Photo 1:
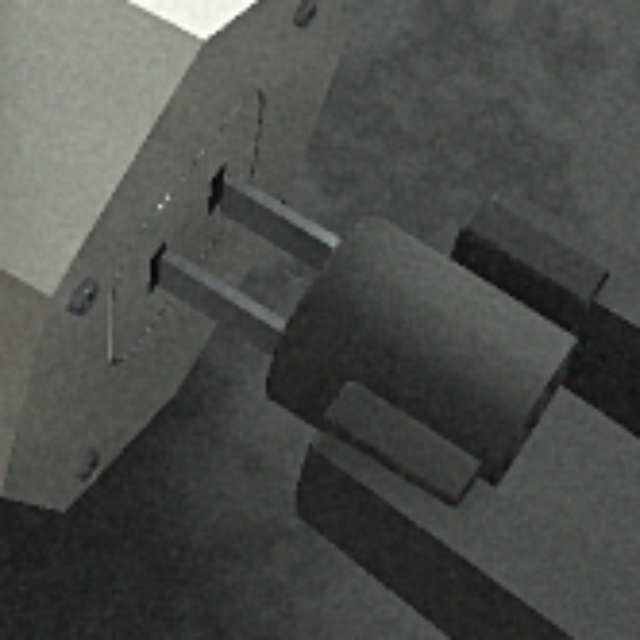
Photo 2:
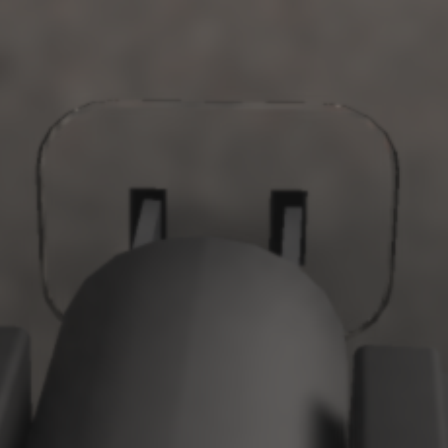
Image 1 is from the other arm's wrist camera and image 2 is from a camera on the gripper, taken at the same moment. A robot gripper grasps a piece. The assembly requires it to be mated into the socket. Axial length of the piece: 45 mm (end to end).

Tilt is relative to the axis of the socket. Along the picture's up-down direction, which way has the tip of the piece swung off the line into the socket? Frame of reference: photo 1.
Upward
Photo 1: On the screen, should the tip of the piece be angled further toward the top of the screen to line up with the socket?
No
